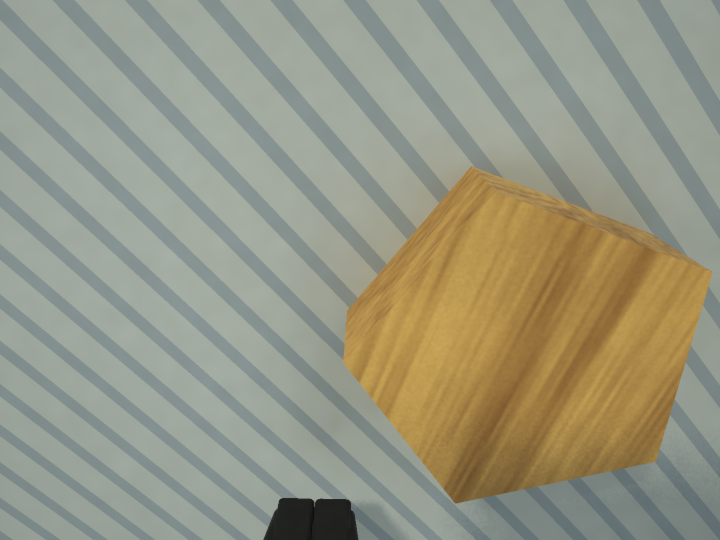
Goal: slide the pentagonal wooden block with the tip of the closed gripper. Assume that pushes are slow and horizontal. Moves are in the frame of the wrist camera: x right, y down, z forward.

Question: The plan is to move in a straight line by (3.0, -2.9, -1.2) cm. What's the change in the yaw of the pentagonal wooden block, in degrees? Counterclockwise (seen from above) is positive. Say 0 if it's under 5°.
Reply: 0

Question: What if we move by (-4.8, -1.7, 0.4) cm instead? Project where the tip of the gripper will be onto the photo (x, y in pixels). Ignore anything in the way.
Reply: (119, 436)
